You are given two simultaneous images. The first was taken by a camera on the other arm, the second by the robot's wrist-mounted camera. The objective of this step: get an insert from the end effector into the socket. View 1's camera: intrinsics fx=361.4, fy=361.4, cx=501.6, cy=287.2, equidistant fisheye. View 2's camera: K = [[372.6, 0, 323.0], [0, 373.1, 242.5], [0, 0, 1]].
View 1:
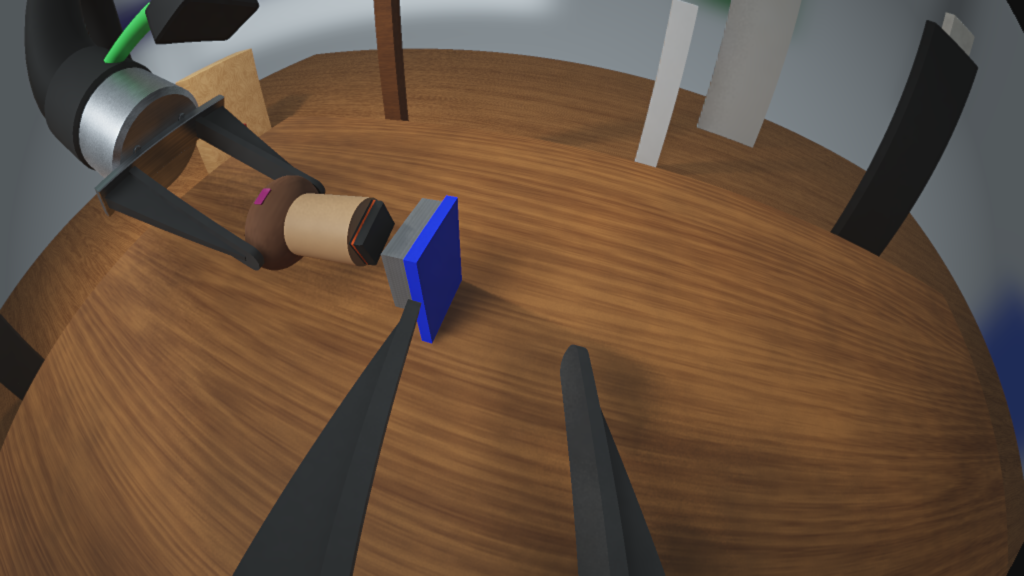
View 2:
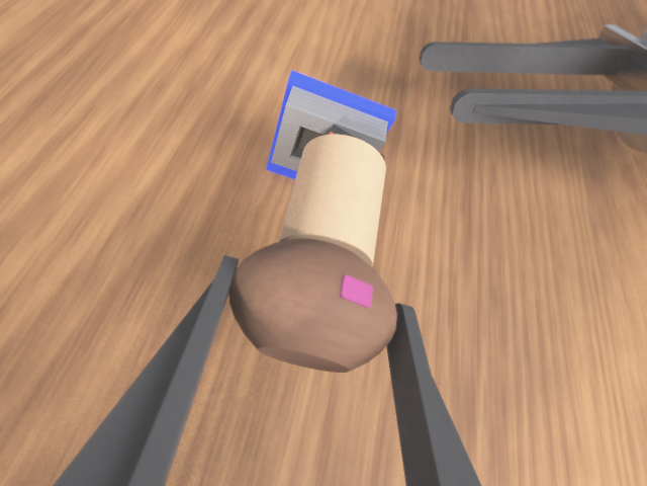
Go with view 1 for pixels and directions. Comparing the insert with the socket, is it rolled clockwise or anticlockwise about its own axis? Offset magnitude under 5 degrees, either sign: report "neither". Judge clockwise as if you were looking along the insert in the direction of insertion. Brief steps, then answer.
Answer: Across its tip, its midline runs from (369, 255) to (389, 213)
Matched to the socket, that would run from (367, 250) to (391, 218)
So it's rolled about 16° clockwise
So: clockwise
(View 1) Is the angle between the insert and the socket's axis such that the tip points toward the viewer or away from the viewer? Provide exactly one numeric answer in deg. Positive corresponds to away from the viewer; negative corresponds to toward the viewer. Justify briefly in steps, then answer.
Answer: Tip at (379, 233)
50 mm back along its center line: (292, 222)
If it were straight, that would be at (290, 216)
The difference has a component of 2.9 px away from the viewer
At about 1.4 px/mm, that's 2.9 / 1.4 = 2.1 mm
Its back end leans asin(2.1 / 50) = 2° that way, so its tip points toward the viewer
So: -2
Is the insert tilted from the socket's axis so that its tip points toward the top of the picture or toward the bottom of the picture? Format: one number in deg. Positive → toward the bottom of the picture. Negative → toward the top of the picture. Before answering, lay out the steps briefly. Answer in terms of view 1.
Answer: Tip at (379, 233)
50 mm back along its center line: (292, 222)
If it were straight, that would be at (290, 216)
The difference has a component of 6.2 px toward the bottom of the picture
At about 2.18 px/mm, that's 6.2 / 2.18 = 2.8 mm
Its back end leans asin(2.8 / 50) = 3° that way, so its tip points toward the top of the picture
So: -3
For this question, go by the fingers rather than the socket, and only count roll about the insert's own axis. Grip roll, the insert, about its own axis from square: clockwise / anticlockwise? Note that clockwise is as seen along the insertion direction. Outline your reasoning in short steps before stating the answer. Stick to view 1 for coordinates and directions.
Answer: Across its tip, its midline runs from (369, 255) to (389, 213)
Square in the fingers, that would run from (367, 250) to (391, 218)
So it's rolled about 16° clockwise
So: clockwise
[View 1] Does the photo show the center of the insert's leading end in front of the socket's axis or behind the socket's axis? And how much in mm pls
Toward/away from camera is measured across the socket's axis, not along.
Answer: 13.2 mm in front
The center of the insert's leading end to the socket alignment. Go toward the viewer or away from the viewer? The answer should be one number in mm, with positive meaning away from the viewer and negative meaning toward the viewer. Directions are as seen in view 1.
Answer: 13.2
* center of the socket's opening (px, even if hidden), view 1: (408, 251)
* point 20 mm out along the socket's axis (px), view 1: (368, 242)
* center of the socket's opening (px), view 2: (324, 152)
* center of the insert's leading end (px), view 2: (346, 150)
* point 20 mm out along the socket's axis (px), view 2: (314, 193)
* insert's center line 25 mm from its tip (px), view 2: (334, 212)
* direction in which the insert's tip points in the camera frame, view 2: [0.18, -0.87, 0.45]
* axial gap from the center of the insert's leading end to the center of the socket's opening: 8.0 mm
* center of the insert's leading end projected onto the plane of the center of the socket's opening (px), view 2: (350, 134)
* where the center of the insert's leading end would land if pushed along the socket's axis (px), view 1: (397, 237)
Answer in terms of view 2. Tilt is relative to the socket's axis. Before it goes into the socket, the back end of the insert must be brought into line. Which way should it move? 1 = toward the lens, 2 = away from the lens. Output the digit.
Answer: 1
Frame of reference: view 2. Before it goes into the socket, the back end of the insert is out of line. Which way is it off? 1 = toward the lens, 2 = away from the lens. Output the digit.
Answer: 2
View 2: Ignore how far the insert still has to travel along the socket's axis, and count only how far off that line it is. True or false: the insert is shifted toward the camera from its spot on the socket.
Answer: True
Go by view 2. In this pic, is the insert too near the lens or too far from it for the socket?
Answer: Too near
